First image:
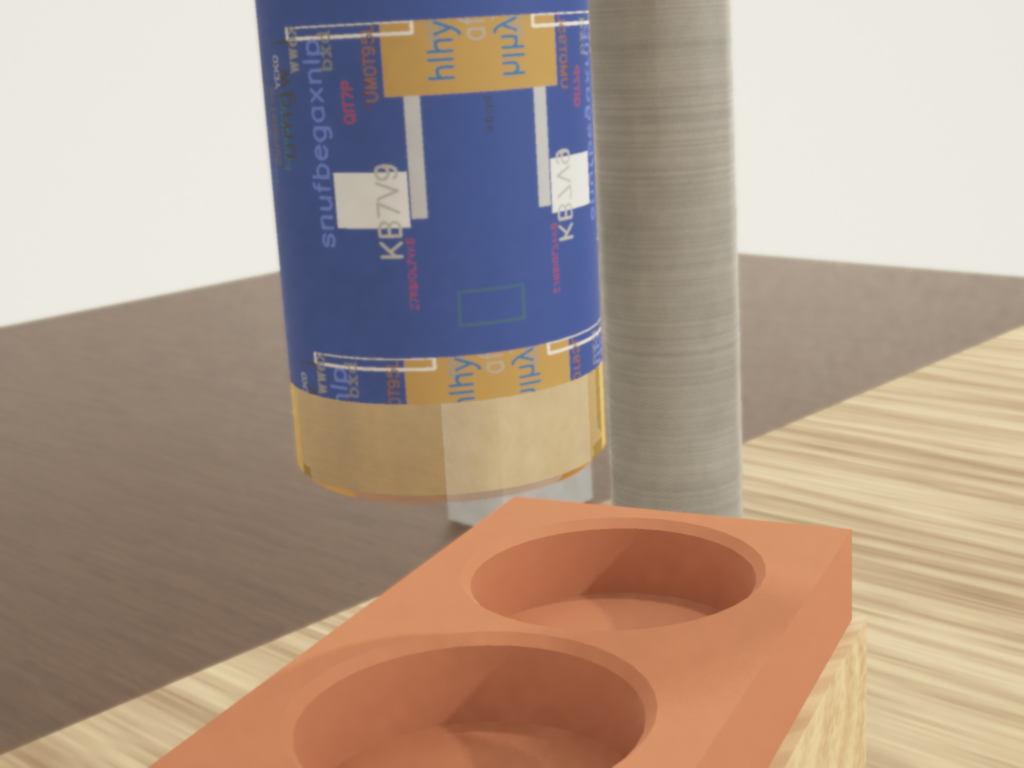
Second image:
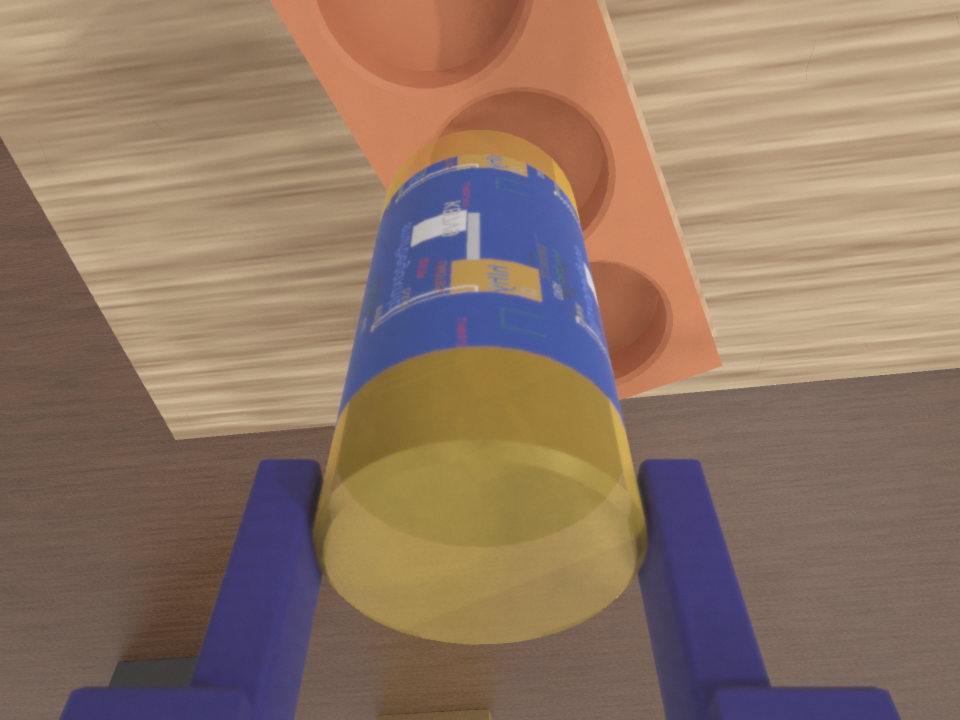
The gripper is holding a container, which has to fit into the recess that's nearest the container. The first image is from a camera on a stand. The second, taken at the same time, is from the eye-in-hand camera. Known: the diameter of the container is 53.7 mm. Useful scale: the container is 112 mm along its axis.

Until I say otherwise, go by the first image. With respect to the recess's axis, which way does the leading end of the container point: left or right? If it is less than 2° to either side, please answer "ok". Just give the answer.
ok
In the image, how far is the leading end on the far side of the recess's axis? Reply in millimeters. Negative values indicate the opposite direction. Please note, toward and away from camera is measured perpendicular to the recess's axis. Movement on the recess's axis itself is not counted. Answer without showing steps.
15.7
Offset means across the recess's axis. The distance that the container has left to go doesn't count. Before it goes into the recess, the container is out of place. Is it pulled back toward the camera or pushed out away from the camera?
Pushed out
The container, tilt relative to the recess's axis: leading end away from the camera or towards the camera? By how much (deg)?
0.0°
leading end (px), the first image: [452, 457]
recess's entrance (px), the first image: [468, 708]
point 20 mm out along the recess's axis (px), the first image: [461, 599]
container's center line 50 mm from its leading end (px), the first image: [433, 170]
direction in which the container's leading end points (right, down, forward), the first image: [0.05, 0.97, 0.24]
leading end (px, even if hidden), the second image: [479, 220]
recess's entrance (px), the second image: [518, 185]
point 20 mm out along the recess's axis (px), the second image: [520, 214]
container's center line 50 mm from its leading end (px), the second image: [479, 328]
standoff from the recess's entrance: 40.3 mm
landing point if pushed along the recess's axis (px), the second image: [479, 158]
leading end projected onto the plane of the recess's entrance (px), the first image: [466, 669]
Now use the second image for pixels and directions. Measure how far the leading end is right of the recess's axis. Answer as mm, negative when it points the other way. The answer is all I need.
-12.1
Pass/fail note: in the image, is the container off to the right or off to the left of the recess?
Off to the left
